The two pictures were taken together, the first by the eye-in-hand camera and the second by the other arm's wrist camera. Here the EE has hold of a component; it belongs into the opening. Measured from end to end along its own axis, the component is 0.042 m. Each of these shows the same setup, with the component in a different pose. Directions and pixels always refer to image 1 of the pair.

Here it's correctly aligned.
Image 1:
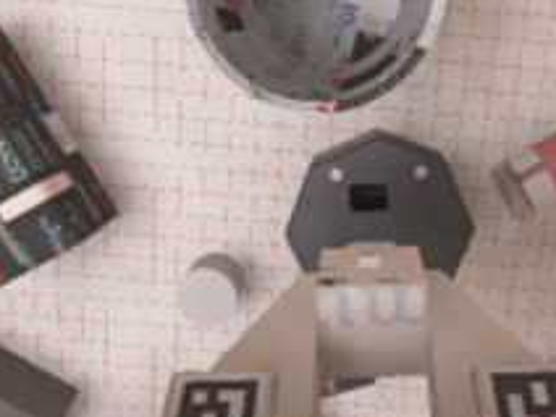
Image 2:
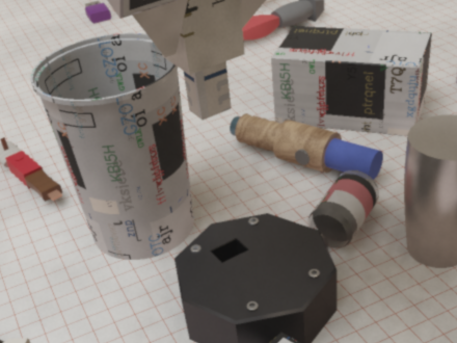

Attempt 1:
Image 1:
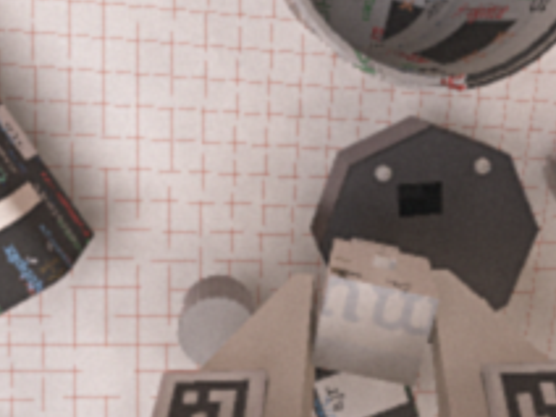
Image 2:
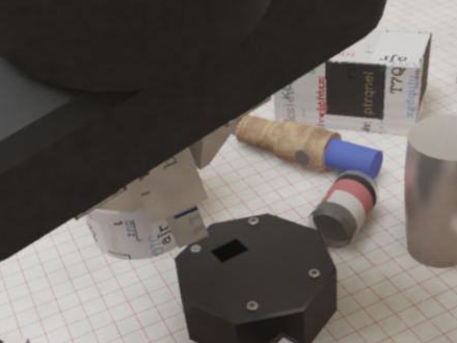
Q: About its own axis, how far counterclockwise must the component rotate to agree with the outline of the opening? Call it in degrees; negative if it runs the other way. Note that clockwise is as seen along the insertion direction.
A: 15

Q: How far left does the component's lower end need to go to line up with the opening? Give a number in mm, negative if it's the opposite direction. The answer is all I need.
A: -18.3
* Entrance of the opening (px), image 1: (420,199)
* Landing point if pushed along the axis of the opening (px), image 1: (355,232)
